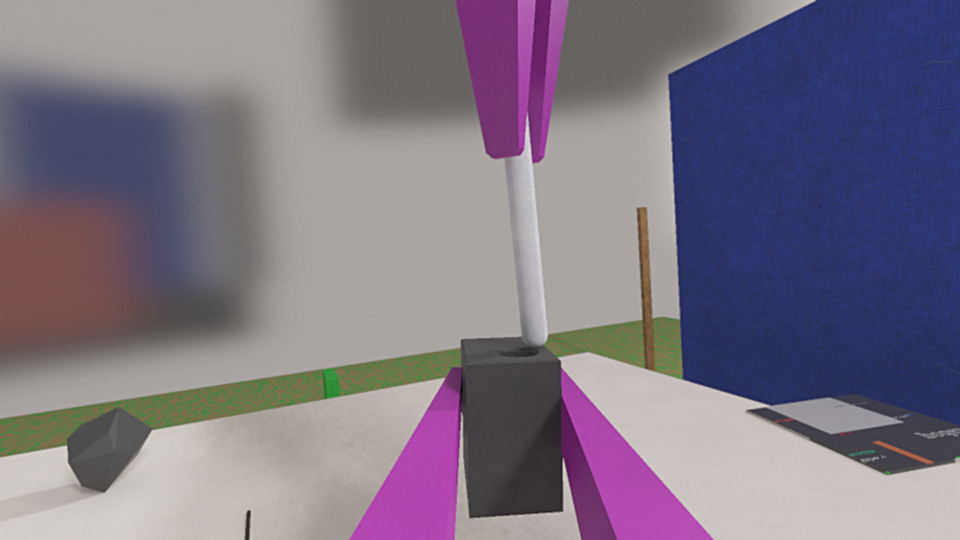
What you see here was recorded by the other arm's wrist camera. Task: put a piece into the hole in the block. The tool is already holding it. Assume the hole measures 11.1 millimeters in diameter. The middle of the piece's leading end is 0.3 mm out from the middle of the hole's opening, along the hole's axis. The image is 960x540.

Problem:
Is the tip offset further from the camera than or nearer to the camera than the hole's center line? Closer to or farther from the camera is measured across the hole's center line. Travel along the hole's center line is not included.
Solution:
further

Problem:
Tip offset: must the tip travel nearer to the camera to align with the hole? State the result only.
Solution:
yes

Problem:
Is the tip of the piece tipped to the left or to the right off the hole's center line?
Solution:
right

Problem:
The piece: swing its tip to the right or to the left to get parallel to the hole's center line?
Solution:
left

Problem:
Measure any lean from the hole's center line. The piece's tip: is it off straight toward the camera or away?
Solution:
Away, by 6°.

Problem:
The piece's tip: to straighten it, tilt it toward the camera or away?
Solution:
Toward, by 6°.
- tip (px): (535, 347)
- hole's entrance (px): (518, 352)
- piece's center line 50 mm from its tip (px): (520, 185)
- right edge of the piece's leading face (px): (541, 346)
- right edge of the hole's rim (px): (536, 352)
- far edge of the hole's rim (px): (518, 348)
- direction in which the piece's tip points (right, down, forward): [0.11, 0.98, 0.14]
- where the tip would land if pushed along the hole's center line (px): (535, 347)
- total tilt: 8 degrees
